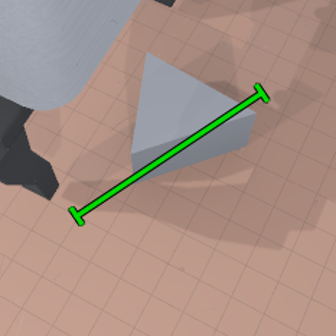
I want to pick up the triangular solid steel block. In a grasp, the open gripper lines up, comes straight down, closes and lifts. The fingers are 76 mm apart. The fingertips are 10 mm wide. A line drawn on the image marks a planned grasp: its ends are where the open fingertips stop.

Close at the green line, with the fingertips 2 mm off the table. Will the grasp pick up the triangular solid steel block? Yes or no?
Yes
